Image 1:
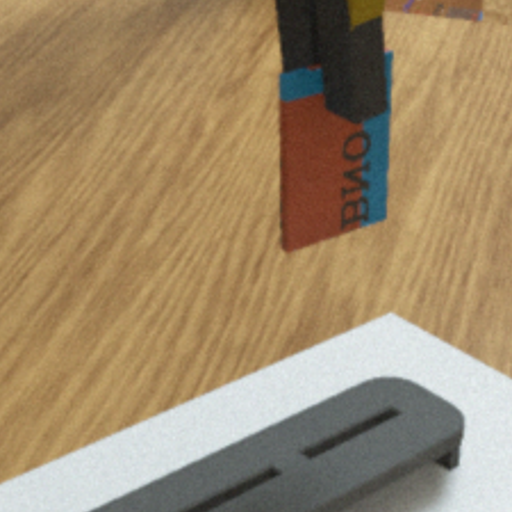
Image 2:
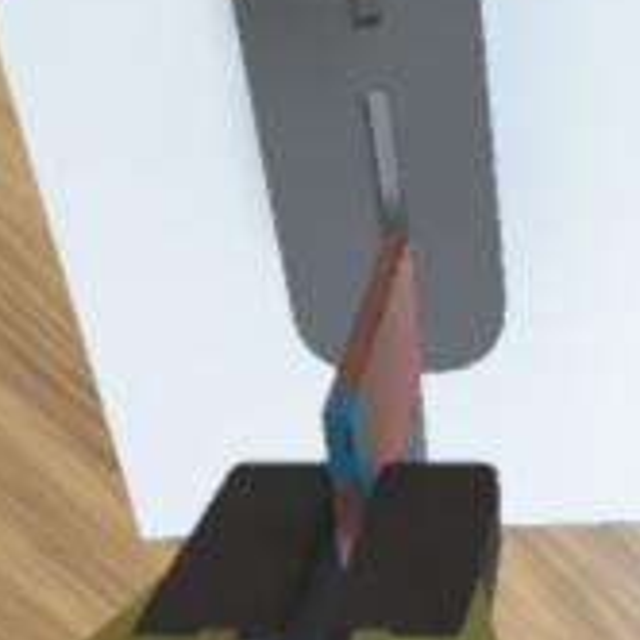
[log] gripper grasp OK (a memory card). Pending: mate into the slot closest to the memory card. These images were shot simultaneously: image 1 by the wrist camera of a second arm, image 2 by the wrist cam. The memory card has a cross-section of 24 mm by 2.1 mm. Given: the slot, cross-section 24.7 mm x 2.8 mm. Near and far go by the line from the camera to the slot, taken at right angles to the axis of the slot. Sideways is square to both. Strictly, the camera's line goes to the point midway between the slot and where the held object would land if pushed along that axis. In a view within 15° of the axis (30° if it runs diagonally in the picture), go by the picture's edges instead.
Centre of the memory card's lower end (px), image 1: [334, 234]
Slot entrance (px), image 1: [351, 431]
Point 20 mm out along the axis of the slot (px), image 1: [353, 345]
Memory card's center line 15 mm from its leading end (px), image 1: [336, 157]
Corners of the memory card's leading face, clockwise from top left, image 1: [280, 249], [379, 216], [386, 220], [288, 254]
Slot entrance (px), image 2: [388, 199]
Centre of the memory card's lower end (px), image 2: [408, 357]
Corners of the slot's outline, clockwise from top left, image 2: [362, 94], [386, 93], [413, 294], [390, 295]
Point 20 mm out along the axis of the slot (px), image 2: [363, 264]
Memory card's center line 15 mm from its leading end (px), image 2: [387, 440]
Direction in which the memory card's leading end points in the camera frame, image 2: [0.00, -0.55, 0.83]
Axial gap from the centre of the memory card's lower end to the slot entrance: 0.0399 m
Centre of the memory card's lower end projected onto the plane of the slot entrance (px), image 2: [448, 206]
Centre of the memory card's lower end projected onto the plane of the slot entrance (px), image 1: [332, 414]
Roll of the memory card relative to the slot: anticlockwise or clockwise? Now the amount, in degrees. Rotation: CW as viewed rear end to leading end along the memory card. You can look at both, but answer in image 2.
2° clockwise
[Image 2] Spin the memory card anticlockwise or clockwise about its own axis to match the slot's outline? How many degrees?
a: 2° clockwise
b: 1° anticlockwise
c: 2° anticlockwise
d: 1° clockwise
c
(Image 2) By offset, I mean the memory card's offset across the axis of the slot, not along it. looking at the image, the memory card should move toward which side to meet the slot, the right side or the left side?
the left side
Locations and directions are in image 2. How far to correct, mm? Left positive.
7.0 mm
